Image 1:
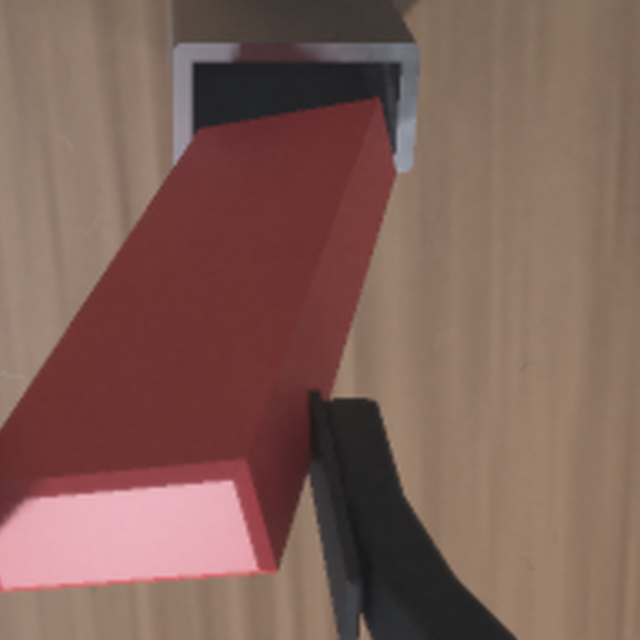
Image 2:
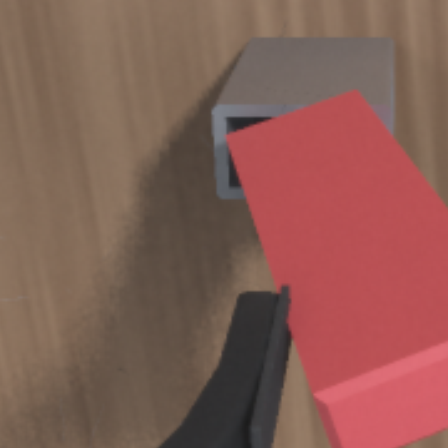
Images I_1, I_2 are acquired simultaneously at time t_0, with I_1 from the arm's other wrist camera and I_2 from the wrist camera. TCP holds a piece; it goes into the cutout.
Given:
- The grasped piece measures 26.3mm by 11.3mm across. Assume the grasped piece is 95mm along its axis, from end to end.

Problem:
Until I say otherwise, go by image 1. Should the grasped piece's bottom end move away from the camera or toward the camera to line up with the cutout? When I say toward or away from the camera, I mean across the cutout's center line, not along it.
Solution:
Toward
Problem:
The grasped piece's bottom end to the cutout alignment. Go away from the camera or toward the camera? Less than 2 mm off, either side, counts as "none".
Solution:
Toward
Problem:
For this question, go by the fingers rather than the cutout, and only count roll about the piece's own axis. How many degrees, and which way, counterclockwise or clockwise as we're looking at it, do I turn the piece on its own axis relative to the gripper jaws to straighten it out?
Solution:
16 degrees clockwise
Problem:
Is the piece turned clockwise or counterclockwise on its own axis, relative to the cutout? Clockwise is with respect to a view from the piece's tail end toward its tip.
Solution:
Counterclockwise
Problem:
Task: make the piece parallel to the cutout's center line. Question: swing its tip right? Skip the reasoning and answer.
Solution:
No
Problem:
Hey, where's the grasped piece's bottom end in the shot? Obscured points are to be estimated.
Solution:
[297, 147]
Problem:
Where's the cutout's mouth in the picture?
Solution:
[294, 109]
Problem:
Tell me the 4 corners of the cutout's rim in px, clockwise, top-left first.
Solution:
[191, 60], [401, 60], [395, 156], [190, 156]
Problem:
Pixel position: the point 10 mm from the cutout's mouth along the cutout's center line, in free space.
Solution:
[301, 133]
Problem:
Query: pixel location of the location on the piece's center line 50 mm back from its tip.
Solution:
[223, 305]
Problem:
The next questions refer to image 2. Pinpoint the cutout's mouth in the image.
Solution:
[303, 152]
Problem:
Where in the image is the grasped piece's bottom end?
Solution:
[299, 136]
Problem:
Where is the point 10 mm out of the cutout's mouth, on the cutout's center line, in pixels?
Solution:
[298, 171]
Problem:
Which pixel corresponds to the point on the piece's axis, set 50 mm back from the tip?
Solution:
[354, 241]
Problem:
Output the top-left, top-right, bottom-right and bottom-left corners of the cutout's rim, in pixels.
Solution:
[225, 117], [378, 117], [378, 187], [229, 187]
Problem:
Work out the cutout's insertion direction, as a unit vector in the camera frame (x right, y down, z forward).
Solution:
[0.00, -0.32, 0.95]
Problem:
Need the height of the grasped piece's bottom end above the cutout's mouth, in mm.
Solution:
3 mm
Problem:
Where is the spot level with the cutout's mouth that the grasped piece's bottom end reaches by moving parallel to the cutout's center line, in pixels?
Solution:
[300, 130]
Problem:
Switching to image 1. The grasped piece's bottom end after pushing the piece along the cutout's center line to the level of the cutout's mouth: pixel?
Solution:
[295, 139]
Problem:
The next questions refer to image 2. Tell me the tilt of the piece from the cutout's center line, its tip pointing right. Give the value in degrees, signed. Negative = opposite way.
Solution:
-14
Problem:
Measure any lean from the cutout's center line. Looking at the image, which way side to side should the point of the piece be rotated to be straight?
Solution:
Right
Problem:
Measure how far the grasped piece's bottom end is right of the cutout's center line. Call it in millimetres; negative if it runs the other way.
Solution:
-2
